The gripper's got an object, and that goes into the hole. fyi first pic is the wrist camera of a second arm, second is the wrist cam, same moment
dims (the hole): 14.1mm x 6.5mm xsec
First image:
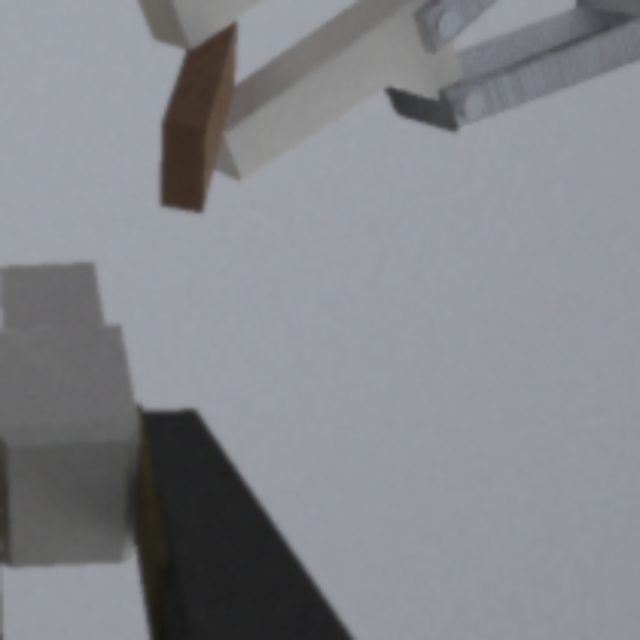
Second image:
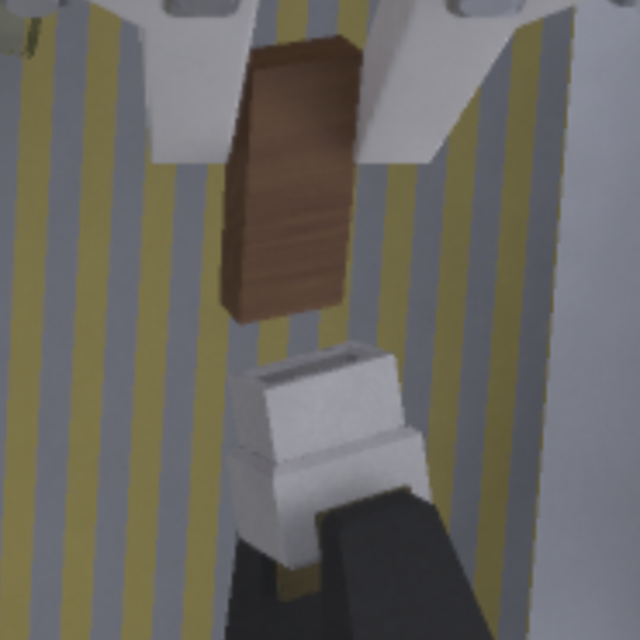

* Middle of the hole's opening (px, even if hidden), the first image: [47, 321]
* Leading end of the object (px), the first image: [182, 168]
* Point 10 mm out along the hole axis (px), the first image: [40, 261]
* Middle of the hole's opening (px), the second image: [310, 364]
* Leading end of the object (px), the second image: [280, 303]
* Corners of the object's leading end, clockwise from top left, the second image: [218, 301], [320, 281], [342, 304], [239, 325]
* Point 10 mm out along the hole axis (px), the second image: [298, 289]
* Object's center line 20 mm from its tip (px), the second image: [291, 144]
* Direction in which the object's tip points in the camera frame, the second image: [0.00, 0.84, 0.54]
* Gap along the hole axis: 13.5 mm
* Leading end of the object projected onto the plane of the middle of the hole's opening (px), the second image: [298, 414]
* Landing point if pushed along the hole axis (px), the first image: [205, 244]

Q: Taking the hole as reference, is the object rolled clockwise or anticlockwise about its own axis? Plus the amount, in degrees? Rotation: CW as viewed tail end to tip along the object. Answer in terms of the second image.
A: Clockwise, 1°

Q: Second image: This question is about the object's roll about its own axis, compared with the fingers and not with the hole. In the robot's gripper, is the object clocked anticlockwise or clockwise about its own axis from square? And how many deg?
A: Anticlockwise, 21°

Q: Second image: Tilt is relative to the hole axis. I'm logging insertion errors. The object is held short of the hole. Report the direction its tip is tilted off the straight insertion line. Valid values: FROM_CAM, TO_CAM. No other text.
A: FROM_CAM

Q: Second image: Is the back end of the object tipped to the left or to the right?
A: right

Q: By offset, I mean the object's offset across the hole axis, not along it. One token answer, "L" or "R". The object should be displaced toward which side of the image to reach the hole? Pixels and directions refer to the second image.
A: R

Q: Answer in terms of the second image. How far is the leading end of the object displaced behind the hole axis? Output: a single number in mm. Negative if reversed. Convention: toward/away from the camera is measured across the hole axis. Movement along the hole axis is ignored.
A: -21.5

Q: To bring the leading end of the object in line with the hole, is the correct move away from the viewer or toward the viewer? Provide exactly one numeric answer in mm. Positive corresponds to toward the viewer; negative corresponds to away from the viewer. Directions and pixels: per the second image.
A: -21.5

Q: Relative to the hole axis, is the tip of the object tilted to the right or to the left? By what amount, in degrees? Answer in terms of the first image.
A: Left, 20°

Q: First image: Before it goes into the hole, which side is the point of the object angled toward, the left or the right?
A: It's angled toward the left.

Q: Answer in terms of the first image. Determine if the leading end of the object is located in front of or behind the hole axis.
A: In front

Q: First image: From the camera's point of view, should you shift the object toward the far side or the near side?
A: The far side
